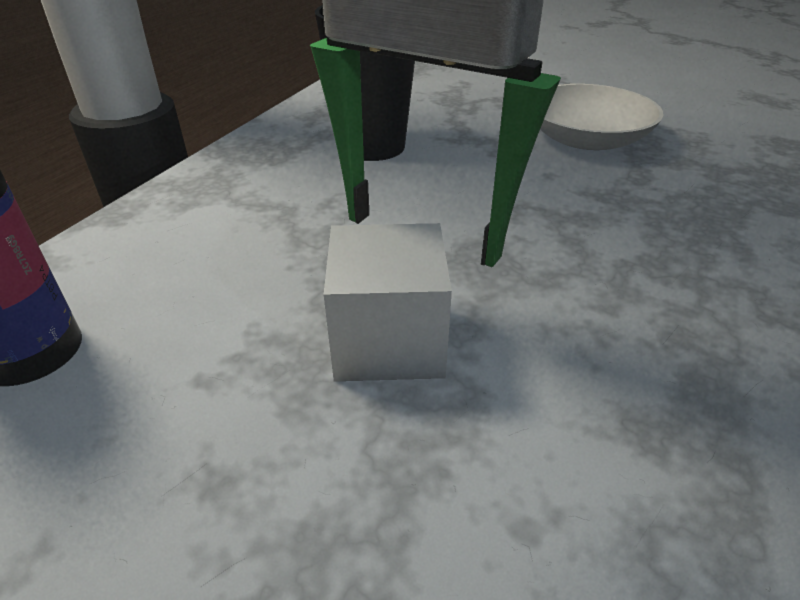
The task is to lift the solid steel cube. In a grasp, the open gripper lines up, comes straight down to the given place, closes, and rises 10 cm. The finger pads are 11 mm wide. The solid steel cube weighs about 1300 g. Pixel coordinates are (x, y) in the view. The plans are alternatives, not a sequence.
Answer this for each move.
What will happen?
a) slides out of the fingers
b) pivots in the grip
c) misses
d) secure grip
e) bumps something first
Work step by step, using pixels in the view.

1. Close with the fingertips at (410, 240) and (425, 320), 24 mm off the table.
Way in: a finger hits the solid steel cube at (416, 269).
Answer: e

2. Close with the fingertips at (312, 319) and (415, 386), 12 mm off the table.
Way in: clear.
The fingers overlap it by 43 mm from their tips.
They meet a corner or a slope.
That's too steep for friction to hold.
Answer: a

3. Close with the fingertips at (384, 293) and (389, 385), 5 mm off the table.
Way in: clear.
The fingers overlap it by 51 mm from their tips.
Width at the pads: 55 mm
Once gripped, the pads press on it head-on.
Weight: about 1300 g
Center of mass: (387, 301), 1 mm horizontally from the middle of where it's gripped
The pads can hold that.
Answer: d

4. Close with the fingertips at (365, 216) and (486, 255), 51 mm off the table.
Way in: clear.
The fingers overlap it by 5 mm from their tips.
They meet a corner or a slope.
That's too steep for friction to hold.
Answer: a

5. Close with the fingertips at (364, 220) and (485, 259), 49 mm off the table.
Way in: clear.
The fingers overlap it by 7 mm from their tips.
They meet a corner or a slope.
That's too steep for friction to hold.
Answer: a
